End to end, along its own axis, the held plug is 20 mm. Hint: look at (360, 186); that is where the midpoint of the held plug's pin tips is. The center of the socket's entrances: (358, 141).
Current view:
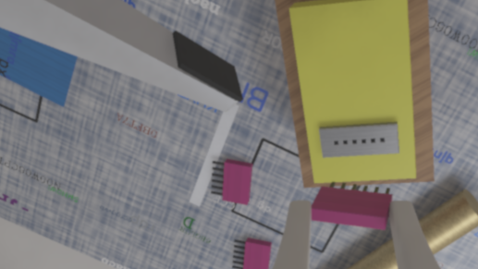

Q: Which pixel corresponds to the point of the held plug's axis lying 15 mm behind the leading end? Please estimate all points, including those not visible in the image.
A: (350, 210)
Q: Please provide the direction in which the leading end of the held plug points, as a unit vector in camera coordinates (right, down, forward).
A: [0.25, -0.52, 0.82]
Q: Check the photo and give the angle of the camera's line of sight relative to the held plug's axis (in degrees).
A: 30.4
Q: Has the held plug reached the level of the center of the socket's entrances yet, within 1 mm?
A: no
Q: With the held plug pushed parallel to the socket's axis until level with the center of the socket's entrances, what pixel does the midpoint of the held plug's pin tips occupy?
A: (369, 136)
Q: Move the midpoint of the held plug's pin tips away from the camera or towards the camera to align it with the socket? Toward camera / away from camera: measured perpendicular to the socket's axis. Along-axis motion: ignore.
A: away
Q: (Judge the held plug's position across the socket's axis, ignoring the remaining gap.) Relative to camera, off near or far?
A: Near
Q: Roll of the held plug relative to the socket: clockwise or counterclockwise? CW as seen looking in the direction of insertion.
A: clockwise
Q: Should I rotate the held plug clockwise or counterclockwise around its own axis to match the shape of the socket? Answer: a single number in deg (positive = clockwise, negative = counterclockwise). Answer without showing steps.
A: -7.1
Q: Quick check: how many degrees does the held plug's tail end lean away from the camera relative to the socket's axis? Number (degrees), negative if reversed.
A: 2.7
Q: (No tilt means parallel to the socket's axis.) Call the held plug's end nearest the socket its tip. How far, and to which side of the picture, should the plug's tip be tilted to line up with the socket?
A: 6.0° to the left
